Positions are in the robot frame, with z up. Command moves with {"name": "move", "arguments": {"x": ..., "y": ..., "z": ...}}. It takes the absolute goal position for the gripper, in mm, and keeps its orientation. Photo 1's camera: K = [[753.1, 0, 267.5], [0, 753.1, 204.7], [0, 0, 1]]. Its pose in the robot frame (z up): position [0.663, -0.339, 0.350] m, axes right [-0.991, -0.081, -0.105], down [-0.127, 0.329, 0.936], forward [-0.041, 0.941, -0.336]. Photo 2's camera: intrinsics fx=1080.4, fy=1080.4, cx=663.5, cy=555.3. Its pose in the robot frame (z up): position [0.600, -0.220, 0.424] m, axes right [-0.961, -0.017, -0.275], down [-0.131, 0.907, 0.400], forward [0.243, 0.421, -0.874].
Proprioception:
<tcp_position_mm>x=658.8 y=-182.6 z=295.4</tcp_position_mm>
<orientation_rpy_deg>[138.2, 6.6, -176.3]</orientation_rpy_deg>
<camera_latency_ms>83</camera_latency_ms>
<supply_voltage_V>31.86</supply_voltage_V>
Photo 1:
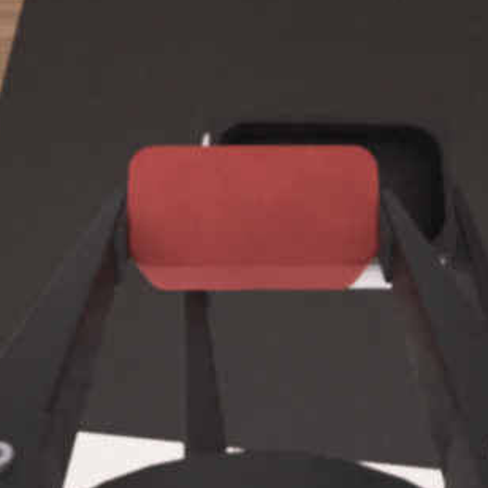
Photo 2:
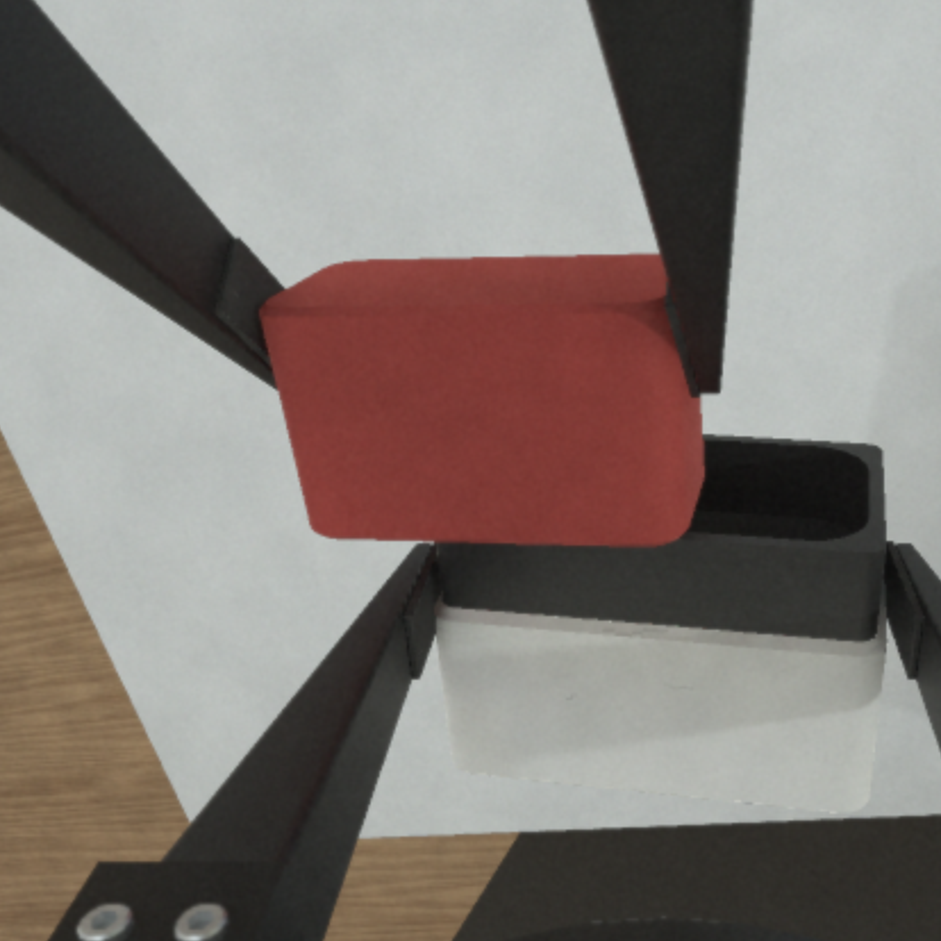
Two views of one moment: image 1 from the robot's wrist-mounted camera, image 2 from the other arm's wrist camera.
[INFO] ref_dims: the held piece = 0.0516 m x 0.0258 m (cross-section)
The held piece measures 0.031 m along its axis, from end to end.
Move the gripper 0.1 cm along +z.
{"name": "move", "arguments": {"x": 658.8, "y": -182.6, "z": 296.4}}

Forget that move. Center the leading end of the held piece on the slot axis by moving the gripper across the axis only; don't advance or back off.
{"name": "move", "arguments": {"x": 640.8, "y": -183.8, "z": 278.5}}
